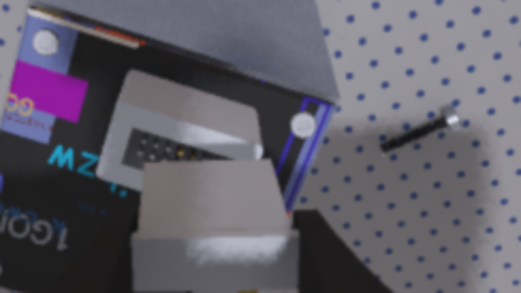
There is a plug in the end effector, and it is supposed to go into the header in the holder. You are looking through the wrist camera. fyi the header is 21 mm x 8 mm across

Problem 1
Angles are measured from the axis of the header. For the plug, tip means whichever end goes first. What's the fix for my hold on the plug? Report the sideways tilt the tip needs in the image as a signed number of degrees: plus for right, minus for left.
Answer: 2°
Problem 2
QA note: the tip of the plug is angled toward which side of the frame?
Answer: Left
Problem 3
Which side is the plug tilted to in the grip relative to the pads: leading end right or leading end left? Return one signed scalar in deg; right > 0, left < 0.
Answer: -3
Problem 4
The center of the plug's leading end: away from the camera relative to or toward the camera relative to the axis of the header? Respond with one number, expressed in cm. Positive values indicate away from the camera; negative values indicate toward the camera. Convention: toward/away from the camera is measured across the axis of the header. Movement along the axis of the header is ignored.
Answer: -0.6
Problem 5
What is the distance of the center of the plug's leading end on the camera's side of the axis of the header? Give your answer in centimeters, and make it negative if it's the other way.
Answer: 0.6
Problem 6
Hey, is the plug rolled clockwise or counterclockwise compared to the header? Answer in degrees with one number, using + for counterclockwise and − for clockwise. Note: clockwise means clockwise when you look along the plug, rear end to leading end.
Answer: 19
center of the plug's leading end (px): [207, 181]
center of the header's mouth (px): [178, 162]
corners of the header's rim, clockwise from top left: [132, 127], [236, 159], [222, 195], [120, 164]
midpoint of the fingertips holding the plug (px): [214, 225]
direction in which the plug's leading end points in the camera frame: [0.03, -0.41, 0.91]
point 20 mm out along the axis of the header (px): [173, 203]
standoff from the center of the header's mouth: 2.3 cm
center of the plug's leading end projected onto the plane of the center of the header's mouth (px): [208, 134]
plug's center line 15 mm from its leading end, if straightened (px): [206, 220]
